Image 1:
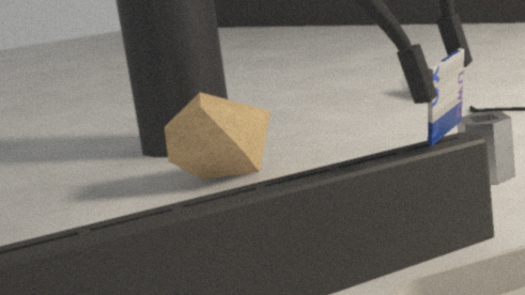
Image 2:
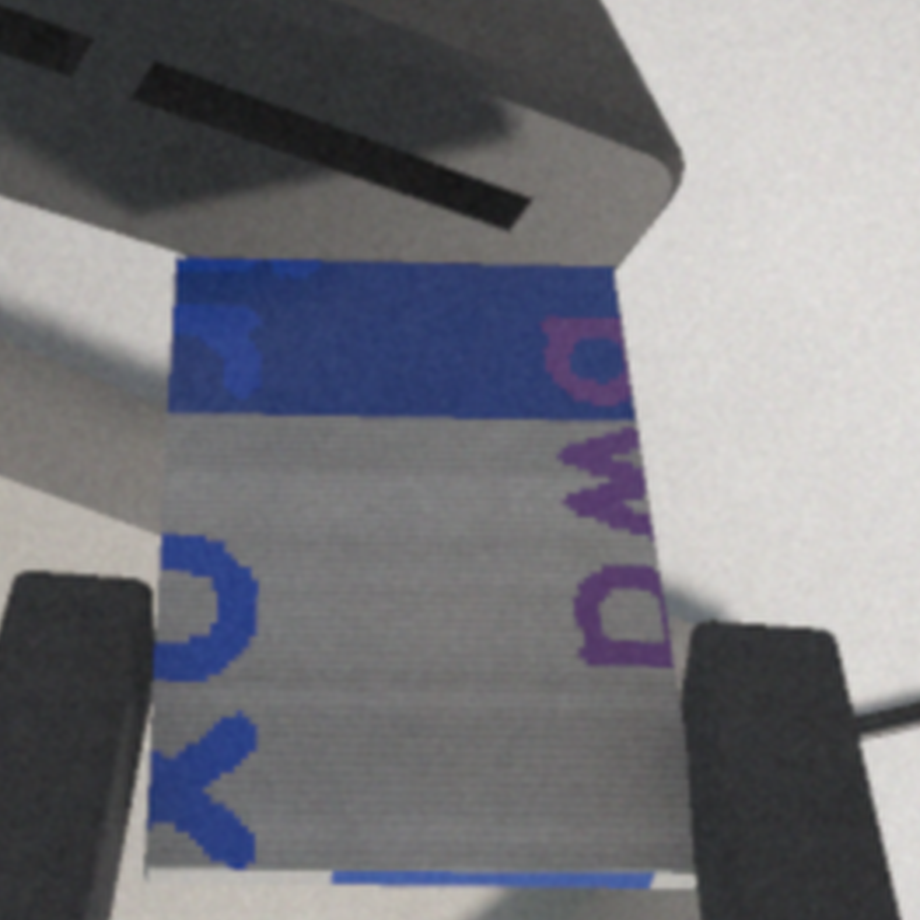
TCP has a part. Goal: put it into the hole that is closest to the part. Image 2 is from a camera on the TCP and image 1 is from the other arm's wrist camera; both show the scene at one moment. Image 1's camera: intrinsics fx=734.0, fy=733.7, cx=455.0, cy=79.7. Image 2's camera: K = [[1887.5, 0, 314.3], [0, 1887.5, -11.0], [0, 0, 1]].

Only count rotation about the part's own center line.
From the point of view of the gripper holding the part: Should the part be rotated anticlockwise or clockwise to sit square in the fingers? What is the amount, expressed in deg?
3° anticlockwise

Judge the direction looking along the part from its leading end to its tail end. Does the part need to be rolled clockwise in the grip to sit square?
yes

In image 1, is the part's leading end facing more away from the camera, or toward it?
away
